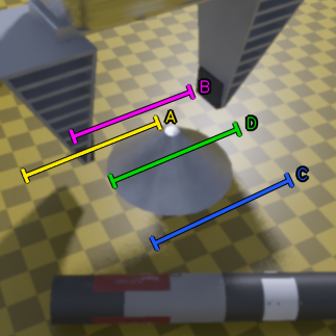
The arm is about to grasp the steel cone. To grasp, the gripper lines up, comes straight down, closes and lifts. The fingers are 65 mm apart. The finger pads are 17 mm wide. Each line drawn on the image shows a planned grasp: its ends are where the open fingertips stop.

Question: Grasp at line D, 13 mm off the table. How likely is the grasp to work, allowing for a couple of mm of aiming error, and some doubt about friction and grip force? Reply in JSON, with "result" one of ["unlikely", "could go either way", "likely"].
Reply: {"result": "unlikely"}
